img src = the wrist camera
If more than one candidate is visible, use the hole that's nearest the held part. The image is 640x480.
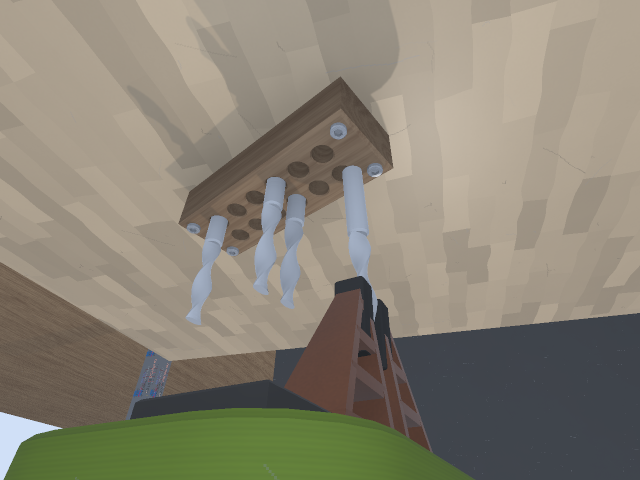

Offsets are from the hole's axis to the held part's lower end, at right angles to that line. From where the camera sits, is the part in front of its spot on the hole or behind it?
in front
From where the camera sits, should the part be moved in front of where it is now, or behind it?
behind
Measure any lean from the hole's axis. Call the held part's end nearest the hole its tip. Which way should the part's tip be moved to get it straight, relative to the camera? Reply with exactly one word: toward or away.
away
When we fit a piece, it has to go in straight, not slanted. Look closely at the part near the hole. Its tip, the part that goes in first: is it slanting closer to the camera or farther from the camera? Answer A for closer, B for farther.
A
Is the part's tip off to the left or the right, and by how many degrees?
The left, 3°
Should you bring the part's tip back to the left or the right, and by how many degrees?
The right, 3°
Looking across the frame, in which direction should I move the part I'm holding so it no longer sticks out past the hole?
To the left.
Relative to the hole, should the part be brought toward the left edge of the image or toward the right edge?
It should be brought toward the left edge.
